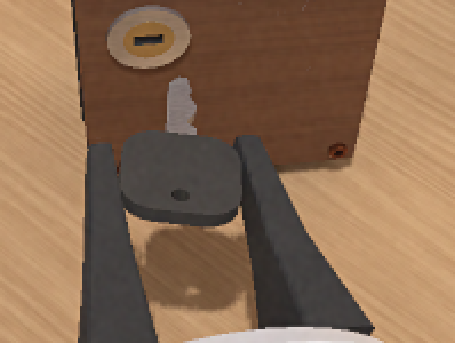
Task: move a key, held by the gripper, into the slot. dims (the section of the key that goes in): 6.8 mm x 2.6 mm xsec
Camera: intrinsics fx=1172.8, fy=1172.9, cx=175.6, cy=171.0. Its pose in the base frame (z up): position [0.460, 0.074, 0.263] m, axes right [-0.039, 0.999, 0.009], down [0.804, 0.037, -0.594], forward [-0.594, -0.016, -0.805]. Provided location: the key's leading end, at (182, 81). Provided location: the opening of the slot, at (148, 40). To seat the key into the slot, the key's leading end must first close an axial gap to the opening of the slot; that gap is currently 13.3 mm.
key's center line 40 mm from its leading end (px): (179, 190)
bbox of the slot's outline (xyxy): [133, 34, 163, 45]
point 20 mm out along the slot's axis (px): (158, 102)
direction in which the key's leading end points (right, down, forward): [0.02, -0.64, 0.77]
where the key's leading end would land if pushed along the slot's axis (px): (175, 41)
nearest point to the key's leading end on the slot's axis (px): (154, 80)
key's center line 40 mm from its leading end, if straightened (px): (204, 218)
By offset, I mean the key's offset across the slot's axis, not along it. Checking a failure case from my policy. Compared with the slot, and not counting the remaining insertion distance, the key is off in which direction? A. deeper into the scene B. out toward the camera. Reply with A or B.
A
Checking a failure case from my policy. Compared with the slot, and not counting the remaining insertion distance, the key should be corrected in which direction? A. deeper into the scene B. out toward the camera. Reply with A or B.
B
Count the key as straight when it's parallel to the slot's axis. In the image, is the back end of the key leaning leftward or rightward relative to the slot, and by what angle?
Leftward, 6°
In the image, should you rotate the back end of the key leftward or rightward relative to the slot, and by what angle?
Rightward, 6°
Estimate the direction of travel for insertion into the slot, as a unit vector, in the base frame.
[-0.99, -0.16, 0.00]
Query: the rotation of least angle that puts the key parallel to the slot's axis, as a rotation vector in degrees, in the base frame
[-2, 13, 8]
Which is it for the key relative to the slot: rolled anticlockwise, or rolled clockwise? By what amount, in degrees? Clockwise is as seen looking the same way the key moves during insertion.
Can't tell exactly from this view: probably between 20 deg clockwise and 9 deg anticlockwise. I'd look again from closer, or from another side.
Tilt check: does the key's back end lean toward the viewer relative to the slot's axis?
yes
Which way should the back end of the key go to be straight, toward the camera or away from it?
Away from the camera, by 14°.
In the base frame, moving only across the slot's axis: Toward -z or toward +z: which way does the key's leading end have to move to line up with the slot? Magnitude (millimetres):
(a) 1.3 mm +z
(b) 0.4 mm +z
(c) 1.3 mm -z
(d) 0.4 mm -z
a
